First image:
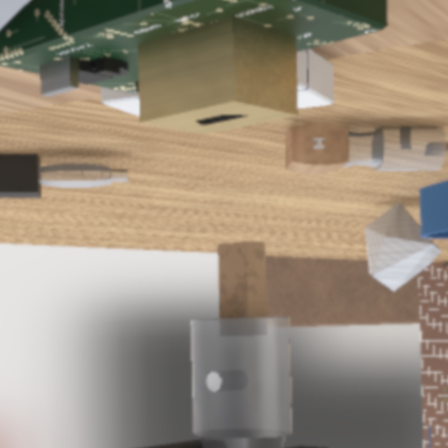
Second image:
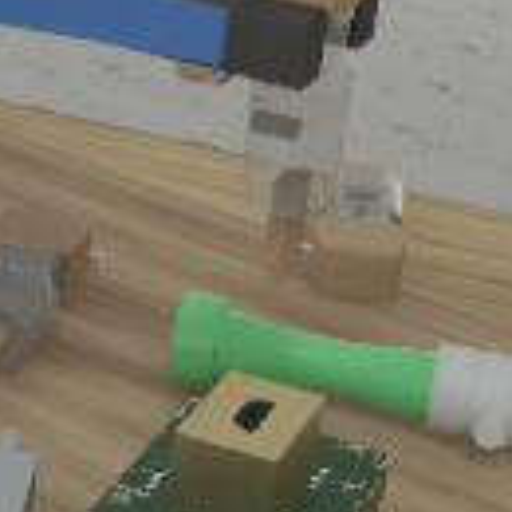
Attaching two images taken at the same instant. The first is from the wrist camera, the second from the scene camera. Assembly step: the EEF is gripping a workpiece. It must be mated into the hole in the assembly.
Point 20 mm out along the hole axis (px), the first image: (221, 230)
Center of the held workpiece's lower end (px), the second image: (277, 274)
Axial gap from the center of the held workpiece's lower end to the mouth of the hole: 22.6 mm
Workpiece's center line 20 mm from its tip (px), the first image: (240, 357)
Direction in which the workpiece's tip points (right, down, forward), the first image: [-0.03, -1.00, 0.03]
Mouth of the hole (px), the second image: (252, 414)
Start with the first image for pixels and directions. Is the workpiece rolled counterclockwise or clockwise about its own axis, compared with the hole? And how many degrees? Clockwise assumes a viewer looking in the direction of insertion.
2° clockwise
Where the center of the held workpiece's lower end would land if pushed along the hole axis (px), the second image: (260, 402)
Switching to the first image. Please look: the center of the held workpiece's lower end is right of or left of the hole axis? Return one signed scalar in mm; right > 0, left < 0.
+2.8
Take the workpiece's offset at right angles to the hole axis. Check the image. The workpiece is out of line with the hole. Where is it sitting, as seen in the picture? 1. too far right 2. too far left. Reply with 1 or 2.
1
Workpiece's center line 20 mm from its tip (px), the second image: (293, 154)
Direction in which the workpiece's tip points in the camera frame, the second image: [-0.12, 0.93, 0.34]
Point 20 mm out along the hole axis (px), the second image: (267, 299)
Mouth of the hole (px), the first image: (218, 119)
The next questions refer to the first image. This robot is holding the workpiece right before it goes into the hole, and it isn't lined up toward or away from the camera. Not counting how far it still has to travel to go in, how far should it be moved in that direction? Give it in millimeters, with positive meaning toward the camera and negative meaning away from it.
-2.9 mm
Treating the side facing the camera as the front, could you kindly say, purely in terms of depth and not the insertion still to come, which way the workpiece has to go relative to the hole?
Toward the back
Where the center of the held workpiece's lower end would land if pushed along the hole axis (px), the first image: (234, 115)
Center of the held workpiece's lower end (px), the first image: (237, 243)
